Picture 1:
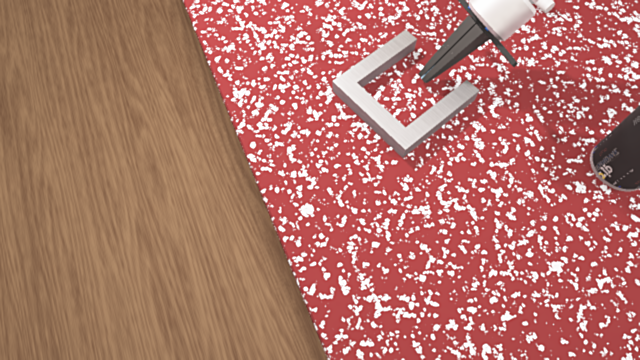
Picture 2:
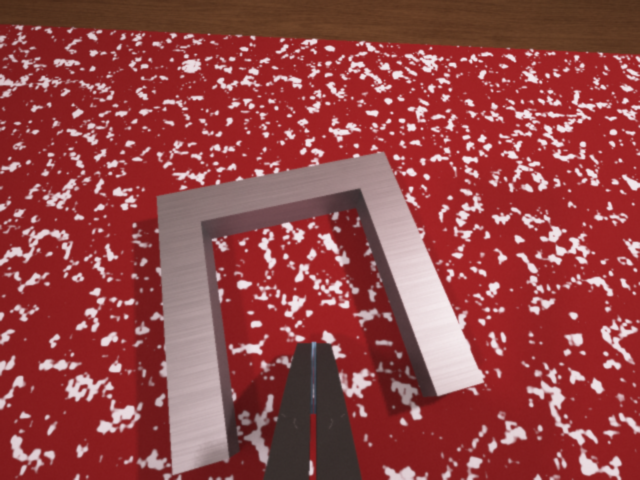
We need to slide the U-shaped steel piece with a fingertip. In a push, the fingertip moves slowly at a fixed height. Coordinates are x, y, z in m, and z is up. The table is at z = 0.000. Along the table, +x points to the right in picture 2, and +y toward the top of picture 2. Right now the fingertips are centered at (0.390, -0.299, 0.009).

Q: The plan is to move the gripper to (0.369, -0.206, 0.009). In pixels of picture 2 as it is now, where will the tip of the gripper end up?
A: (279, 178)

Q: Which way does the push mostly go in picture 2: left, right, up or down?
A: up

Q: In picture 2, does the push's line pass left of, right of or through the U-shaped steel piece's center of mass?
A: Through it

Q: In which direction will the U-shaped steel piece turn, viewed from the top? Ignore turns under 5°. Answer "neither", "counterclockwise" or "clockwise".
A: neither
